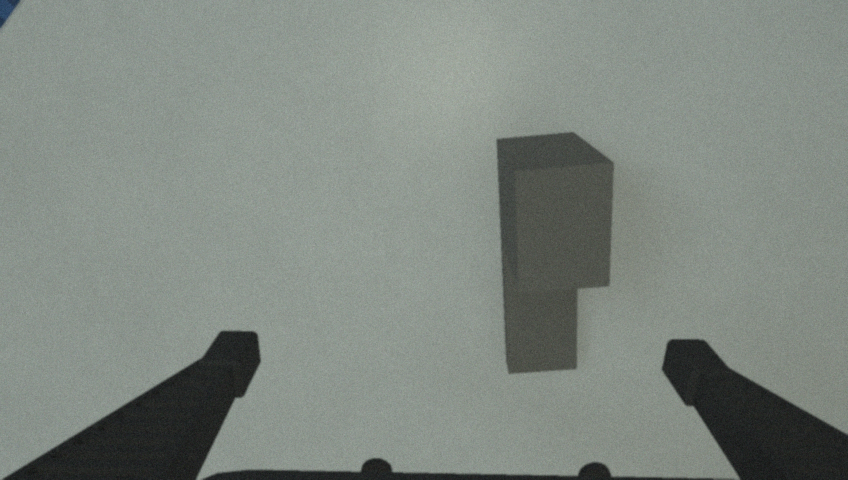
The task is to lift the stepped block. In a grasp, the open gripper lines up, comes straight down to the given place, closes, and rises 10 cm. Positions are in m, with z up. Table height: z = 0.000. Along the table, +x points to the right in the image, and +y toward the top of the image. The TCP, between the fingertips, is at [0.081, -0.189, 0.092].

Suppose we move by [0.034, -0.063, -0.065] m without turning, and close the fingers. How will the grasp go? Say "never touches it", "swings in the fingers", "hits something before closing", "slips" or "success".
never touches it

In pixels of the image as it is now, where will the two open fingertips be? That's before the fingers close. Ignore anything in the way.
[404, 391] and [660, 396]

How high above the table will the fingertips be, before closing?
0.027 m
